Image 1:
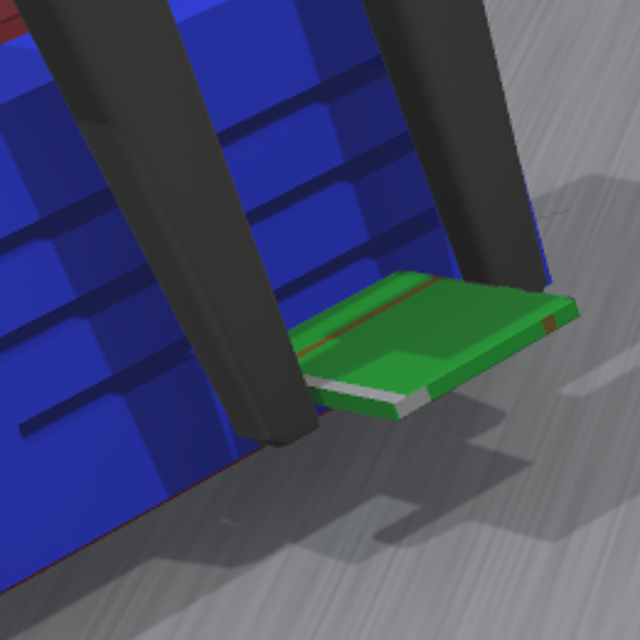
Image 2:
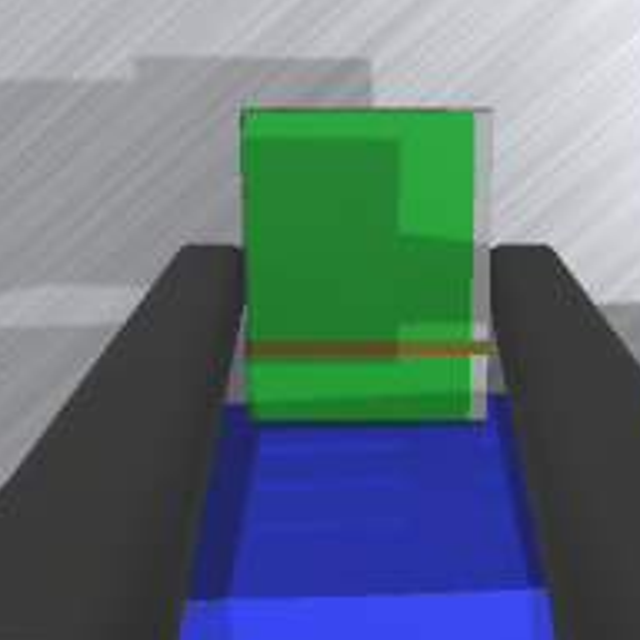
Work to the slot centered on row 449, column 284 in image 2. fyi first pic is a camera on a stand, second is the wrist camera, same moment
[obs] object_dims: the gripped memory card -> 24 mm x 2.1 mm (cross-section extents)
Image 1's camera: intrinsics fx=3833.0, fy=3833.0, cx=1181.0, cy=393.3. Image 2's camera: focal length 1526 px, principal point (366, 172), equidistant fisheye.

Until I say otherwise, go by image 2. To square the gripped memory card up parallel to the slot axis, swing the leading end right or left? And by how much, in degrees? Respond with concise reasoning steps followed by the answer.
Leading end at (366, 416)
30 mm back along its center line: (366, 130)
If it were straight, that would be at (350, 126)
The difference has a component of 15.3 px right
At about 10.43 px/mm, that's 15.3 / 10.43 = 1.5 mm
Its rear end leans asin(1.5 / 30) = 3° that way, so its leading end points left
Answer: 3° right

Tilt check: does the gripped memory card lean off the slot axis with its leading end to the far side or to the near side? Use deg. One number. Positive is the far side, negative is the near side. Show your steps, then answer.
If it were straight, the gripped memory card would be seen about 69° from end-on
It's seen about 65° from end-on
Its rear end leans 69 - 65 = 4° to the near side, so its leading end points to the far side
Answer: 4

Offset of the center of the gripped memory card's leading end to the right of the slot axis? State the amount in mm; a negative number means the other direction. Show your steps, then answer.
Leading end at (366, 416), slot at (284, 449)
Gap along the axis ≈ 1.7 mm
Pushed straight in, it lands at (367, 432)
Its miss has a component of 83.6 px right
Scale that way ≈ 9.95 px/mm
Offset = 83.6 / 9.95 = 8.4 mm
Answer: 8.4

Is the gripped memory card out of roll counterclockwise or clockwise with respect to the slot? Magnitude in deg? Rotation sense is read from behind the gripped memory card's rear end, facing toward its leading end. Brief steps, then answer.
Across its leading end, its midline runs from (248, 416) to (484, 416)
Matched to the slot, that would run from (248, 414) to (485, 417)
So it's rolled about 2° counterclockwise
Answer: 2° counterclockwise

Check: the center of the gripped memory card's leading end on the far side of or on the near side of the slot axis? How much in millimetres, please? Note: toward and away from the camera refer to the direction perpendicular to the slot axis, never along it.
3.2 mm to the far side

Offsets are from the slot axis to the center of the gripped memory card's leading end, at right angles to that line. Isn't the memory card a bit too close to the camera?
No
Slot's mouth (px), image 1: (352, 261)
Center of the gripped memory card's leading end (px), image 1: (313, 326)
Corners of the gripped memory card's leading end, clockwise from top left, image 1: (218, 367), (398, 269), (404, 286), (225, 385)
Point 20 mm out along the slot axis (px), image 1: (471, 286)
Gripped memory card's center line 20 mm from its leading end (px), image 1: (420, 346)
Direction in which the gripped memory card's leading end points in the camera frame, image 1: [-0.71, -0.11, 0.69]
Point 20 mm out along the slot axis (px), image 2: (270, 256)
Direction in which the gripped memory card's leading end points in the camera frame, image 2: [0.00, 0.96, 0.27]
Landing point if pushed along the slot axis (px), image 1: (303, 324)
